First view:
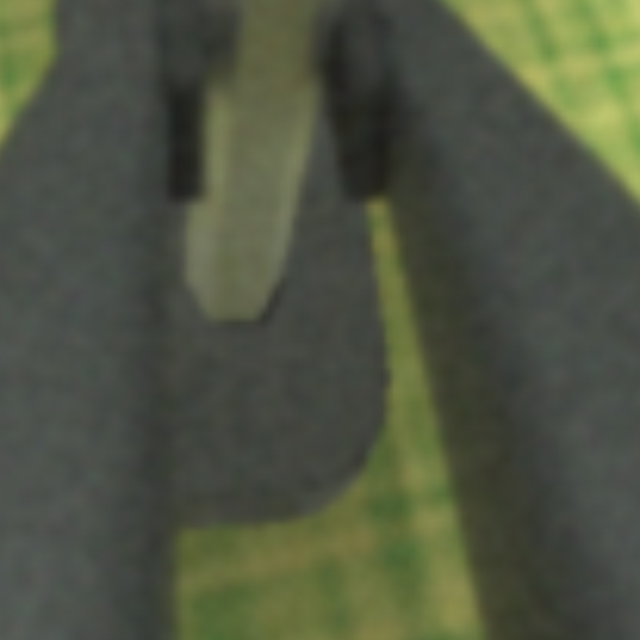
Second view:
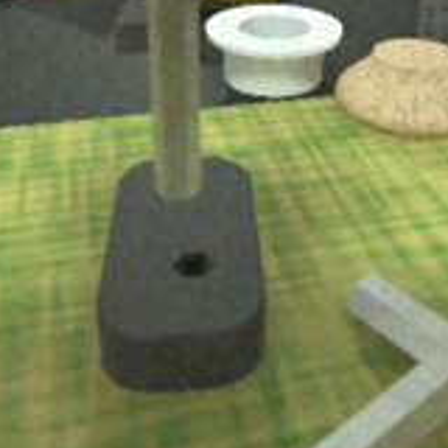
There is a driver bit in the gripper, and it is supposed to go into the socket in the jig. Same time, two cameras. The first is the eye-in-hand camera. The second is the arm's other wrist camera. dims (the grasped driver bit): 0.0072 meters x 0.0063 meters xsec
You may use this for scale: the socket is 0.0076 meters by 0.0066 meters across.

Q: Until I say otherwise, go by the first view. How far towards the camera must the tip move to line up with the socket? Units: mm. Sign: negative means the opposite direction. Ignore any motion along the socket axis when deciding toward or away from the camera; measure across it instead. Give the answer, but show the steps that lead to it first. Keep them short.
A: The first view: tip at (232, 279), socket at (241, 284)
The second view: tip at (178, 191), socket at (193, 264)
Let g be the gap along the axis, d the offset away from the first view's camera, and s the offset to the right in the first view
s ≈ -0.8 mm
In the first view it looks 0.3 mm out along the axis: 0.31 g + 0.95 d + 0.01 s = 0.3
In the second view it looks 11.3 mm out along the axis: 0.79 g + 0.59 d - 0.15 s = 11.3
Solving: g = 18.4 mm, d = -5.7 mm
So: -5.7
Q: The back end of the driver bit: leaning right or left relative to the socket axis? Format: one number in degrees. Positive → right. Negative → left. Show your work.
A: Tip at (232, 279)
30 mm back along its center line: (254, 121)
If it were straight, that would be at (254, 121)
The difference has a component of 0.0 px left
At about 16.45 px/mm, that's 0.0 / 16.45 = 0.0 mm
Its back end leans asin(0.0 / 30) = 0° that way
So: 0
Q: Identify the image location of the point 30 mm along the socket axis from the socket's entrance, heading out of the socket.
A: (262, 152)
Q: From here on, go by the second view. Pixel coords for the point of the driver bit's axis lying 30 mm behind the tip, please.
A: (173, 10)
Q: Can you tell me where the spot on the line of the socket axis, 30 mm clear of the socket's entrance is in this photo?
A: (190, 109)
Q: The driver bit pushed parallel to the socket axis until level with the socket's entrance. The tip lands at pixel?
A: (181, 285)
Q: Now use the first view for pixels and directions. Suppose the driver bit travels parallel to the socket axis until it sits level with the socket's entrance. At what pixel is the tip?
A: (222, 348)
